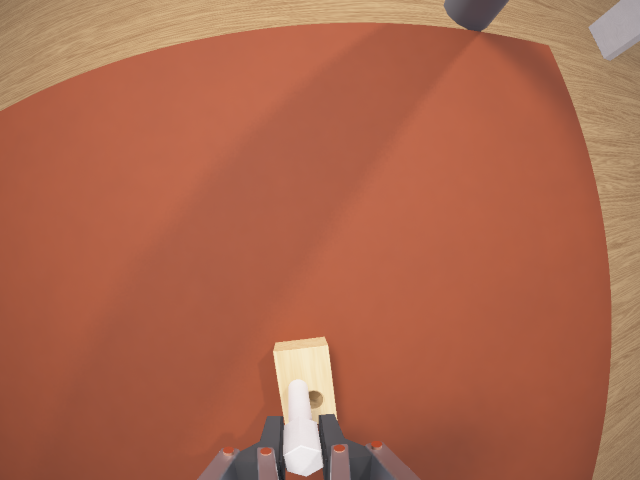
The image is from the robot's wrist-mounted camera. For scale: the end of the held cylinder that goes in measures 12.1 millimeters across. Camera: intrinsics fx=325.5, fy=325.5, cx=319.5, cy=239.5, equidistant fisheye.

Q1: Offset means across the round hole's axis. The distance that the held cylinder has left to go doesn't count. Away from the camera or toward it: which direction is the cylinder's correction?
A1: Away from the camera.
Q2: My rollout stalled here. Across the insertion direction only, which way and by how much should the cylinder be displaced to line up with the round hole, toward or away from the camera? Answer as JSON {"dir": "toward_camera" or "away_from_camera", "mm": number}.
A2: {"dir": "away_from_camera", "mm": 10}
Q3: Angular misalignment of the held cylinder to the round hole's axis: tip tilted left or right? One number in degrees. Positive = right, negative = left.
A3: 0
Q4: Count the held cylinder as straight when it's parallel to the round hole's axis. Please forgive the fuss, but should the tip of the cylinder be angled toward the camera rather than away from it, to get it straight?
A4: No
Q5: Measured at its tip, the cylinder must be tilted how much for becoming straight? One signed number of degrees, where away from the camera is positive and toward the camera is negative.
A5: +5°
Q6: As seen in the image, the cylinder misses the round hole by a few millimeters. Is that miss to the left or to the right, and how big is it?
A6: To the left, 9 mm
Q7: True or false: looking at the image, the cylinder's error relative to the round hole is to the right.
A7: False
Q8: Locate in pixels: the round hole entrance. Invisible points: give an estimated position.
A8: (313, 400)
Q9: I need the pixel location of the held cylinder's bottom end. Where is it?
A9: (298, 387)
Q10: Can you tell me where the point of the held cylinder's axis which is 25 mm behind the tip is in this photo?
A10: (299, 407)
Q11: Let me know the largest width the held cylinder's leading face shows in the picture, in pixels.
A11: 19
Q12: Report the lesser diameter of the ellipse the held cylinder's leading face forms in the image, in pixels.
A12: 17
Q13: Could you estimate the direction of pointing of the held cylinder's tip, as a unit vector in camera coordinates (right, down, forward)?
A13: [-0.09, -0.01, 1.00]
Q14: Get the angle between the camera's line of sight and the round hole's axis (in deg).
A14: 24
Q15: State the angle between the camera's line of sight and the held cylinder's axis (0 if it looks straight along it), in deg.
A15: 27
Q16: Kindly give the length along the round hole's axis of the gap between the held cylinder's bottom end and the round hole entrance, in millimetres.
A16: 1
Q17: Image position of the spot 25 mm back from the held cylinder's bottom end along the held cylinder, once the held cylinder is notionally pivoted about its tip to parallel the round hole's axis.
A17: (298, 403)
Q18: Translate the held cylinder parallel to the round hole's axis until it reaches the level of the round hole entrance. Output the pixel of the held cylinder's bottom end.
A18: (298, 387)
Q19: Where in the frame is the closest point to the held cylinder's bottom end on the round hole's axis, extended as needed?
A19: (313, 401)
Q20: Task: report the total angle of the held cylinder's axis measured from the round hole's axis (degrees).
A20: 6
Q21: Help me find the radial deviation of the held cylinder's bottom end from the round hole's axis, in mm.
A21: 13
